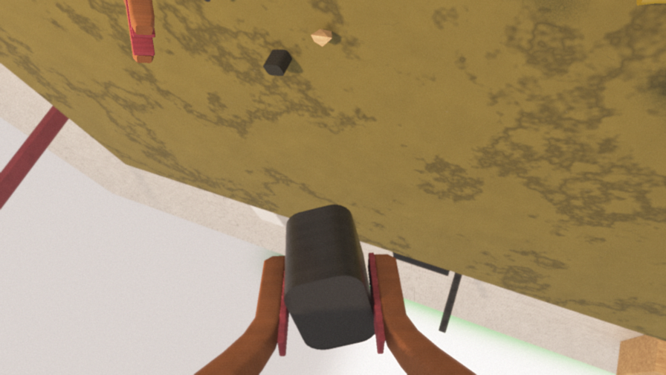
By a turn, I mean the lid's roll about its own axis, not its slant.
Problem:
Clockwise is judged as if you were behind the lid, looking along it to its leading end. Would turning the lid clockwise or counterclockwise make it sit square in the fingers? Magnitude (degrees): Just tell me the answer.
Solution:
clockwise, 14°
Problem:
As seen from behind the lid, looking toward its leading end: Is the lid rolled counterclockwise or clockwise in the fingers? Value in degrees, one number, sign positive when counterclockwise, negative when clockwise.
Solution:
14
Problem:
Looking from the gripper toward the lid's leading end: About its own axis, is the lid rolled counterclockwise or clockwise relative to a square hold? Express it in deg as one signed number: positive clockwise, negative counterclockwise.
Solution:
-14
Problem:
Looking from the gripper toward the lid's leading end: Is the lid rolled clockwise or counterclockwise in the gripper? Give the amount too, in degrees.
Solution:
counterclockwise, 14°
